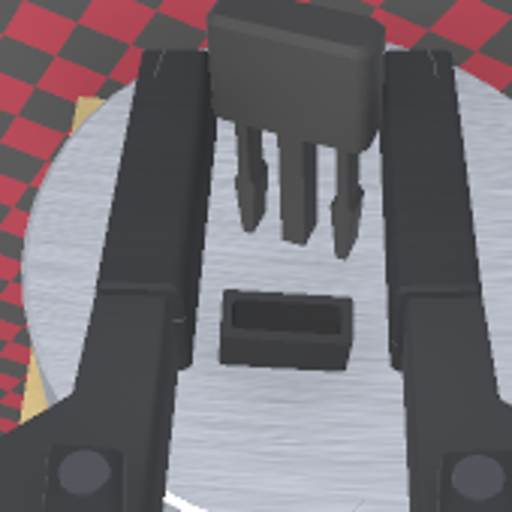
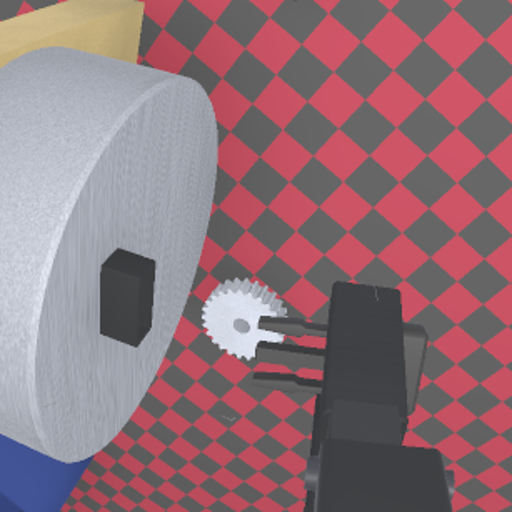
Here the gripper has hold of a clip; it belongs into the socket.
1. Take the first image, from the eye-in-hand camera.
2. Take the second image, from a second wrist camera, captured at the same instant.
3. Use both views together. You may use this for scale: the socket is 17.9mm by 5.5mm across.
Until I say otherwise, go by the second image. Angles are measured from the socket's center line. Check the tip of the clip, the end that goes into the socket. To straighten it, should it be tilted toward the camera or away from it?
Away from it
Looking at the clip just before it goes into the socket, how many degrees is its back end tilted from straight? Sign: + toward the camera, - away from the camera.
-3°
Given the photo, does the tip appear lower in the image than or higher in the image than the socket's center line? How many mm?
1.6 mm lower
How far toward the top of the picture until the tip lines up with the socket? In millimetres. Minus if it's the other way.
+1.6
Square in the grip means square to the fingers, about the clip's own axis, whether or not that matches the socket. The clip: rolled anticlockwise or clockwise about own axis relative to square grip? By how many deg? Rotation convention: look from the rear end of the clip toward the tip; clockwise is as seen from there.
20 deg clockwise
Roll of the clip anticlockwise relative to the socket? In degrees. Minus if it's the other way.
-20
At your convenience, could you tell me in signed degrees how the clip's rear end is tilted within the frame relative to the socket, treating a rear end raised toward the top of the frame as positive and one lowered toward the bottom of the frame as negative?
+11°
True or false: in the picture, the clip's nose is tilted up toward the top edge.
False
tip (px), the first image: (300, 233)
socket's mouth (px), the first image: (287, 316)
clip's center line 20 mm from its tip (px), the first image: (297, 129)
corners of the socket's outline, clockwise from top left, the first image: (232, 298), (342, 305), (342, 334), (231, 328)
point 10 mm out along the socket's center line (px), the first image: (291, 286)
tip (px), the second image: (256, 350)
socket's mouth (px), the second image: (145, 305)
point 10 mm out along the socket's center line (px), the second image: (183, 318)
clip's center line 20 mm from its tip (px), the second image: (342, 361)
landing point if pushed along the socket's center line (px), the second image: (141, 310)
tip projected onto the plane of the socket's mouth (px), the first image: (285, 330)
